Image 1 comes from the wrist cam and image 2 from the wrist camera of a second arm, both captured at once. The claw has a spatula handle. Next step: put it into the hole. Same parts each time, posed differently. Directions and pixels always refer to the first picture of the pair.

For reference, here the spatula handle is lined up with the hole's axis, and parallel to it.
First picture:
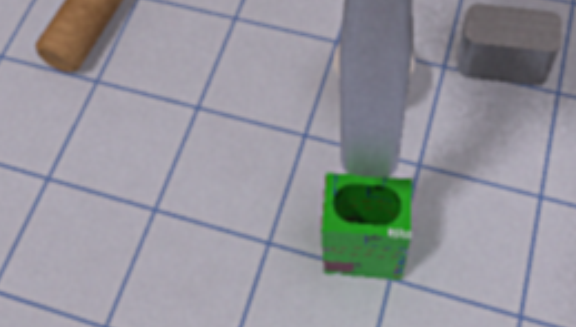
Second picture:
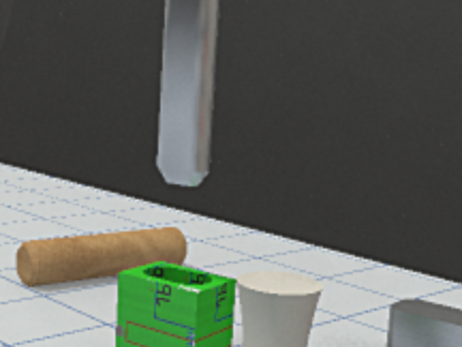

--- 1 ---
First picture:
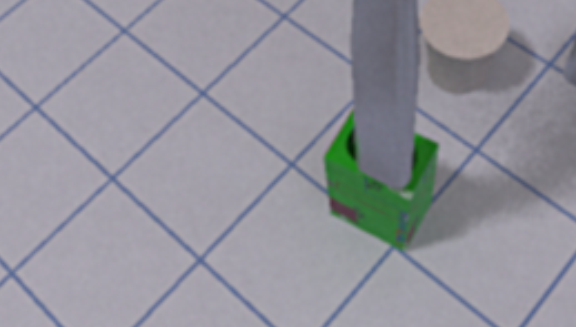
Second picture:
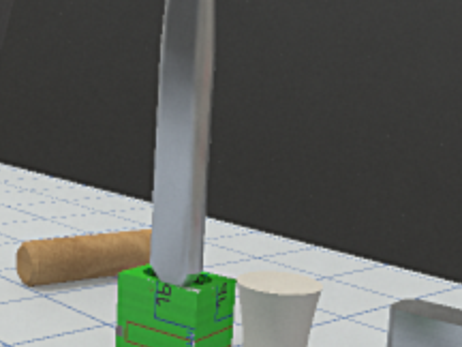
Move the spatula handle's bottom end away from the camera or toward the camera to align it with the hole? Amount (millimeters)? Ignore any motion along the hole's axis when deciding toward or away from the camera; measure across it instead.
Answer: Away, 7 mm
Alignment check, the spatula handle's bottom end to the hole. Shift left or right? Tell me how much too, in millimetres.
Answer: Left, 1 mm
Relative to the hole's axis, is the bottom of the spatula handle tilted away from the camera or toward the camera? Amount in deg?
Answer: 0°
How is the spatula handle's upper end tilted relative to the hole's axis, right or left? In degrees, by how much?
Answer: 0°
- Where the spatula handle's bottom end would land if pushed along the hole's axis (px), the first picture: (383, 174)

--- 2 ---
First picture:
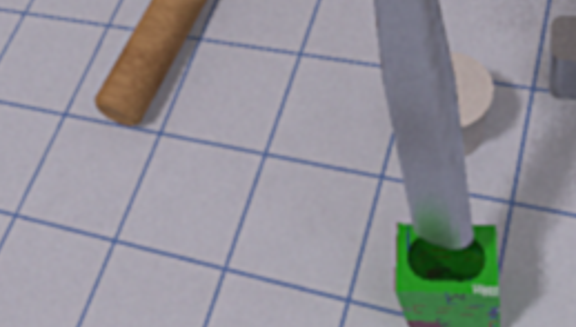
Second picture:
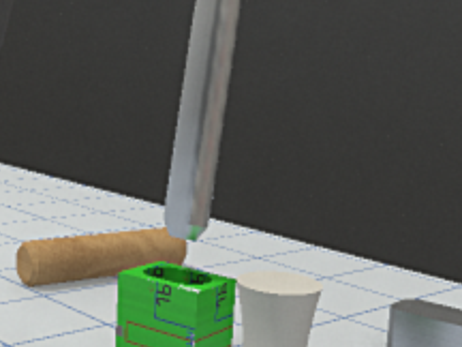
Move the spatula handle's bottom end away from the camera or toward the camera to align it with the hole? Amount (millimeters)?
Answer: Toward, 1 mm
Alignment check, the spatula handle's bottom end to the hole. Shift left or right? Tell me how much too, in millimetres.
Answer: 0 mm
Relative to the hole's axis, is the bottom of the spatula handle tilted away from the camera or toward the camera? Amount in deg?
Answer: Toward, 10°
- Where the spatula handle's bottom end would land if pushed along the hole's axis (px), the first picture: (446, 252)
